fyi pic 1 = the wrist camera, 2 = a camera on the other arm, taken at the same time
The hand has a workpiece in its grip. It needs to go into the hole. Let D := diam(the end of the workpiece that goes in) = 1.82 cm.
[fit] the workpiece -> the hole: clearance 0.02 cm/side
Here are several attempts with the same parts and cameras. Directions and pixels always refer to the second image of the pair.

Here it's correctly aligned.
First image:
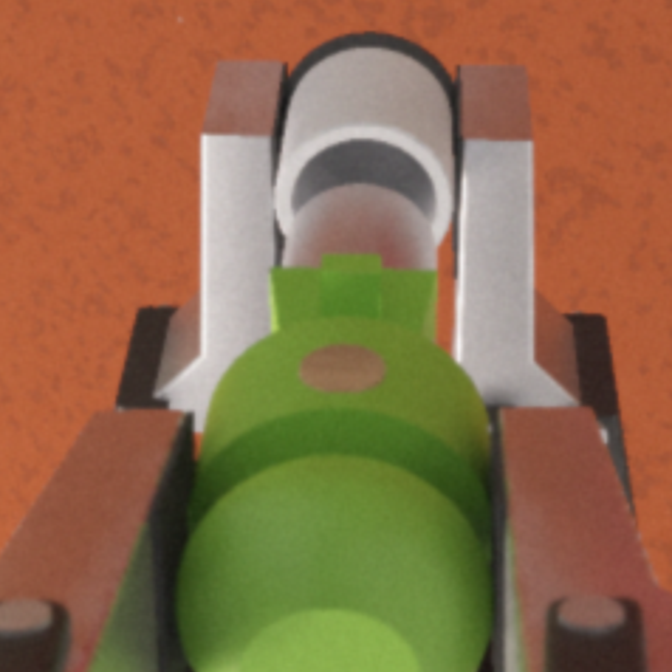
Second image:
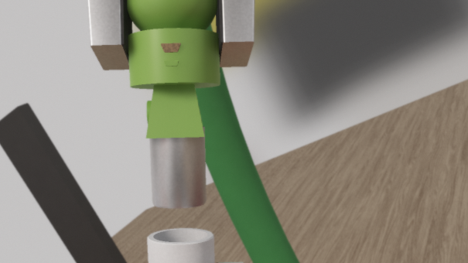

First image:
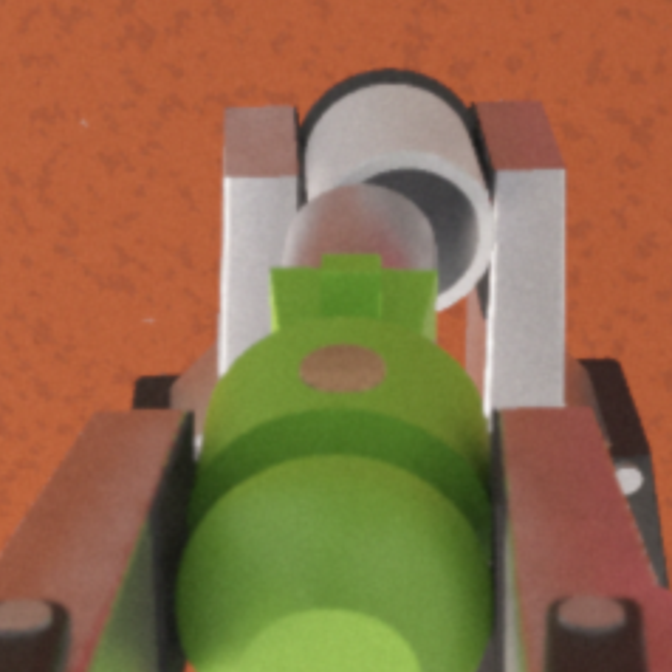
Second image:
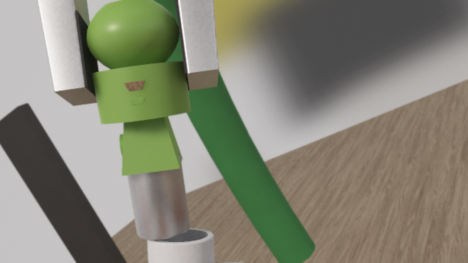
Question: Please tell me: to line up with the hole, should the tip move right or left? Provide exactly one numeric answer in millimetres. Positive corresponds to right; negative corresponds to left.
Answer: 5.5
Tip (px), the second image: (164,231)
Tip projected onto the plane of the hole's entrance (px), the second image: (164,235)
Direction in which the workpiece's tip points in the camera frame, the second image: [0.13, 0.96, 0.23]

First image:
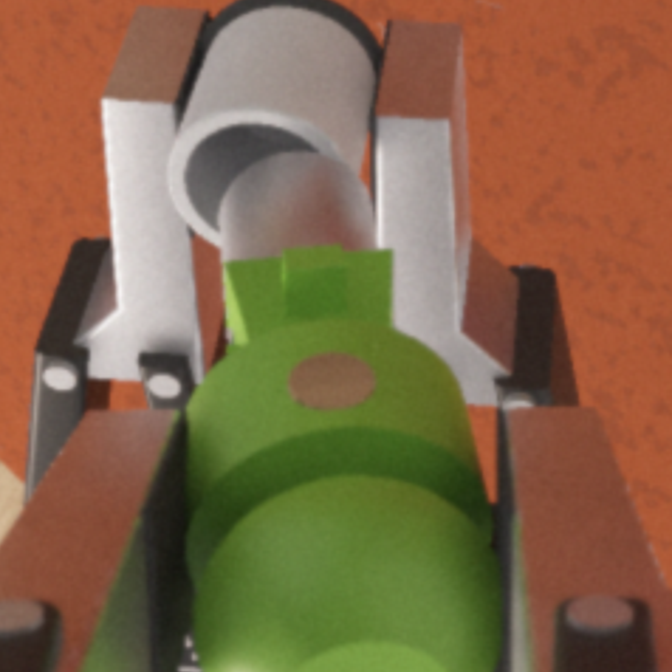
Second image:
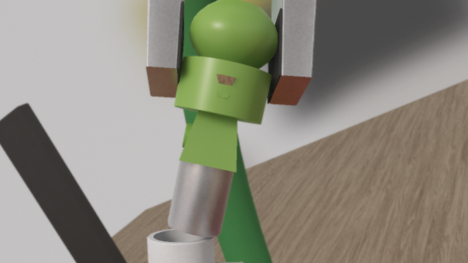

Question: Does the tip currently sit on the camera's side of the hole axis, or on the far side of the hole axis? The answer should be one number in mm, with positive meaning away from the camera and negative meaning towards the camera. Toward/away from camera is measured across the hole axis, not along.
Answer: -1.9

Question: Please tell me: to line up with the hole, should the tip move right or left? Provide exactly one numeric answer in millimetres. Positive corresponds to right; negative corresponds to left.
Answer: -4.5
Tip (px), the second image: (193,229)
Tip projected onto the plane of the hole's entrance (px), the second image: (194,236)
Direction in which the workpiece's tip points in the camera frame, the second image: [-0.20, 0.97, 0.14]

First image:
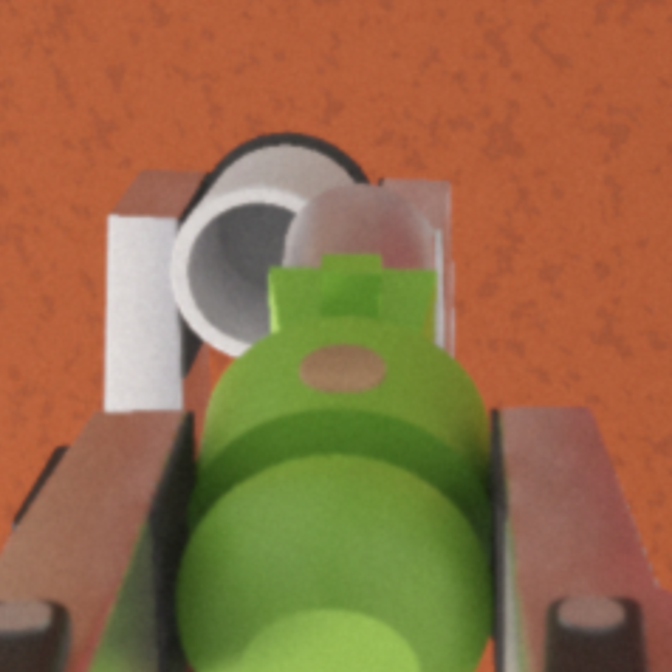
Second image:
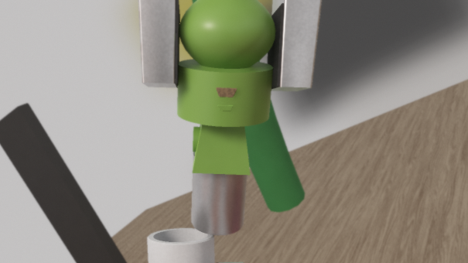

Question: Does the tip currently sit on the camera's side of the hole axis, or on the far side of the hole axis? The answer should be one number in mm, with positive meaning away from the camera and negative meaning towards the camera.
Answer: 4.6

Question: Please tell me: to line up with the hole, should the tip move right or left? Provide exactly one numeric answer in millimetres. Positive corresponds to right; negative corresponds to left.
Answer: -12.8
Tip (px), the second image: (217,223)
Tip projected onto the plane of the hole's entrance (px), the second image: (217,231)
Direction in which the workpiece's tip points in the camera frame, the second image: [-0.03, 0.91, 0.40]

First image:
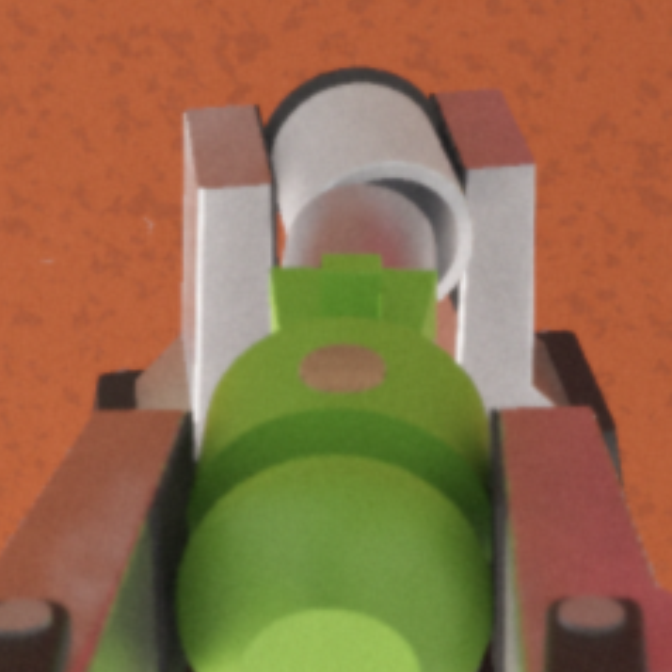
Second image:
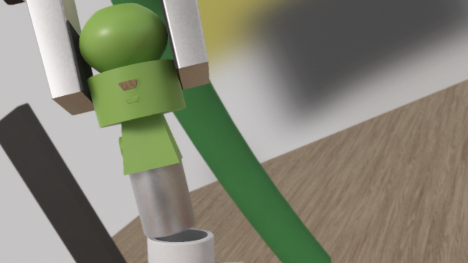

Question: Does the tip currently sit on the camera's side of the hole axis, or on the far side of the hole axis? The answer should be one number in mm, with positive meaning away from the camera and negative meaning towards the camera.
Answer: 1.3

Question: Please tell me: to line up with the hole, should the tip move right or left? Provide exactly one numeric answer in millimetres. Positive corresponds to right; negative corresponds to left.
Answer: 3.3
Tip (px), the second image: (170,229)
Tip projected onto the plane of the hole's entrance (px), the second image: (171,234)
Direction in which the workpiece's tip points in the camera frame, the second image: [0.23, 0.96, 0.17]
